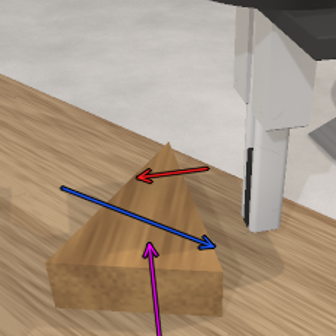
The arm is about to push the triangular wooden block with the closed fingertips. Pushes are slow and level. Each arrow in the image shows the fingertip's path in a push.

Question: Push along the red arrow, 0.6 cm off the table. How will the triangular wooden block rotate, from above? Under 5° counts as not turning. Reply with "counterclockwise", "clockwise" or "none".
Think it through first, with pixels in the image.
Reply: The push goes from (207, 168) to (138, 177).
In the image, it goes mostly left.
The center of mass is at (149, 238). Projected to the push's height, it's at (150, 248).
The push's line passes above the center of mass.
Pushing left, above the center of mass, turns it counterclockwise.
Answer: counterclockwise
